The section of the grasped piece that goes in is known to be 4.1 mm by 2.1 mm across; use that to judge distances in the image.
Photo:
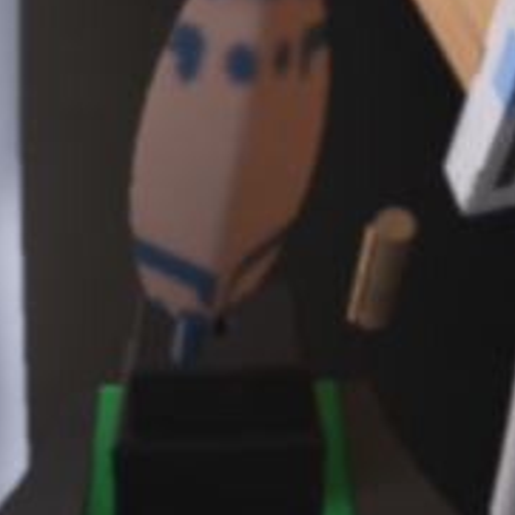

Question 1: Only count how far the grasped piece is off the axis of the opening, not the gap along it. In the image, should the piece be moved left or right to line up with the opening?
Right
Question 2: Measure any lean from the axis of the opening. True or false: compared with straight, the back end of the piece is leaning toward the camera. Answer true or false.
true
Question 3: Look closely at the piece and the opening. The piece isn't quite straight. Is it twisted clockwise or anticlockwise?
clockwise
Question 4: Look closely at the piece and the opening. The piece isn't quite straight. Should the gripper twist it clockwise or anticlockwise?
anticlockwise
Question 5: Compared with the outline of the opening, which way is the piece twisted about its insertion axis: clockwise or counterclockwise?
It's twisted clockwise.
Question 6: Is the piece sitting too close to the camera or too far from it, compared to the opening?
Too close
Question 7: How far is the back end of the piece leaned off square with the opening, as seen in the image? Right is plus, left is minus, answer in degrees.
10°
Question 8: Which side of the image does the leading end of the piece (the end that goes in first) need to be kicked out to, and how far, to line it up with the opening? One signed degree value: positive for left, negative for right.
-10°
